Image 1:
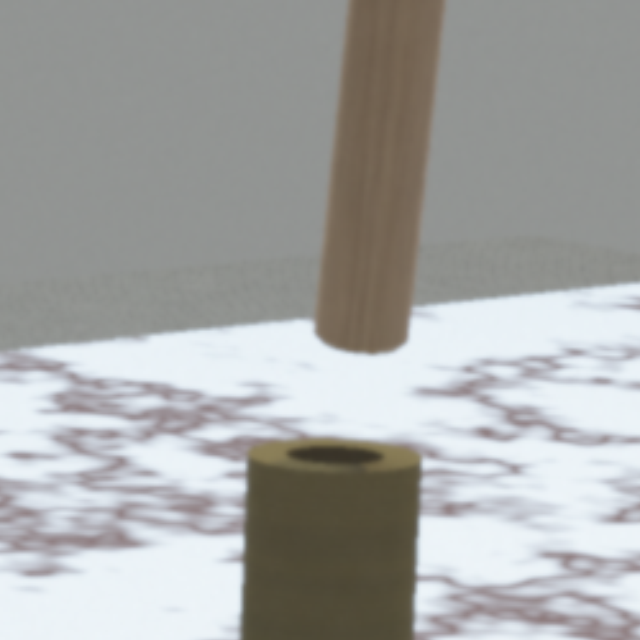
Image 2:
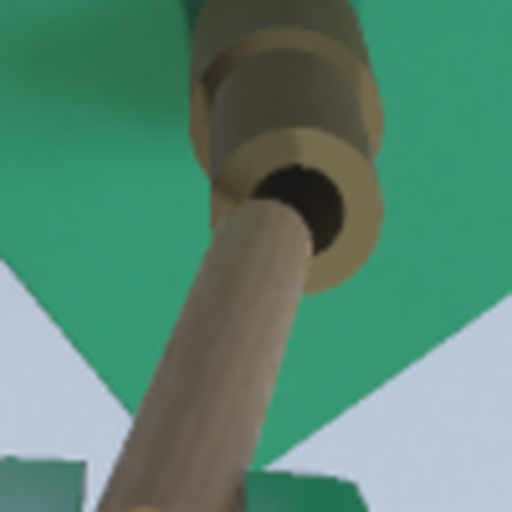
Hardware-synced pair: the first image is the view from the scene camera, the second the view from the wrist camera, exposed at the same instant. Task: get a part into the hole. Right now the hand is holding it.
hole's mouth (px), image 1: (335, 454)
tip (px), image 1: (359, 344)
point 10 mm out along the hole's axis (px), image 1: (340, 338)
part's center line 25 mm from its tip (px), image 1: (391, 55)
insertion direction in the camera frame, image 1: [-0.05, 1.00, 0.08]
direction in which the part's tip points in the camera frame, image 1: [-0.12, 0.98, 0.17]
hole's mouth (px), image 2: (296, 212)
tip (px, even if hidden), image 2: (263, 244)
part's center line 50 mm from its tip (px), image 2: (184, 464)
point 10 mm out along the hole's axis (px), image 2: (300, 246)
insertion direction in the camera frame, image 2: [0.12, -0.33, 0.94]
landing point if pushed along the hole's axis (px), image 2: (260, 210)
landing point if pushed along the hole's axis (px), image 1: (354, 461)
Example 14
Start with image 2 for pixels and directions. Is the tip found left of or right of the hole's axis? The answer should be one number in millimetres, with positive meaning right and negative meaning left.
-3.0
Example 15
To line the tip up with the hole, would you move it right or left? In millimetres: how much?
right, 3.0 mm
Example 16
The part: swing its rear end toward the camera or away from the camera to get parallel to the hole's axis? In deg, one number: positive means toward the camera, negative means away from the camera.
-1
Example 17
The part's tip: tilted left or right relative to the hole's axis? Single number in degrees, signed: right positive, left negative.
7
